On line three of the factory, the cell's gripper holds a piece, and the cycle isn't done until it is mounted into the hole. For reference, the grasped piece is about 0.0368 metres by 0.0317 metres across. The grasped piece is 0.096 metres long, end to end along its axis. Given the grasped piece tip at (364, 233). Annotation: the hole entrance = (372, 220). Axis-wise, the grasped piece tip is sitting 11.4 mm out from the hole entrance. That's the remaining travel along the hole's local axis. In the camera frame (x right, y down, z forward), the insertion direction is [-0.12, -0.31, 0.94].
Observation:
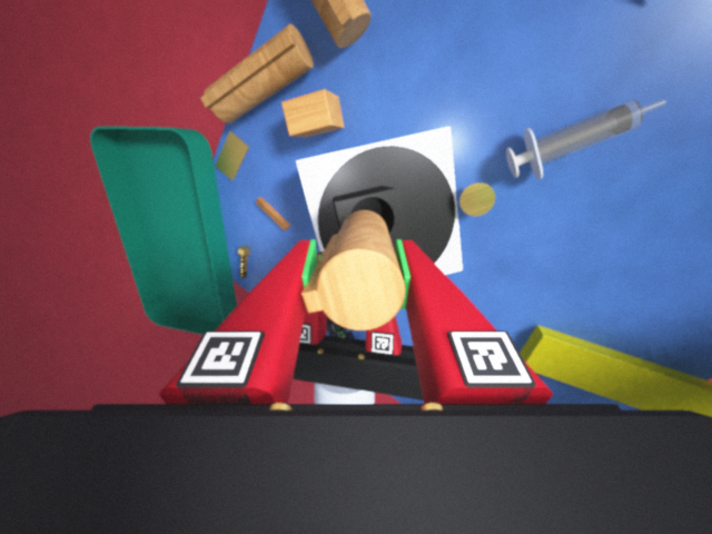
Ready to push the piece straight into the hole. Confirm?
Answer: Not yet. Swing the piece's rear end 10° right, pivoting on its tip. Move the piece 7.4 mm right and 7.1 mm up in the image. Then push it straight in.
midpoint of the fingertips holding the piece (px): (355, 255)
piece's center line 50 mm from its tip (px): (362, 254)
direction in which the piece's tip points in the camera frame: [0.04, -0.33, 0.94]
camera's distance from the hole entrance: 20.2 cm
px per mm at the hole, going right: 1.4
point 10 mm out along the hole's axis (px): (374, 222)
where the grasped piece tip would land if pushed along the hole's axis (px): (361, 230)
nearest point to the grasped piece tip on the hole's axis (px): (375, 222)
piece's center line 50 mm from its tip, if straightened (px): (379, 253)
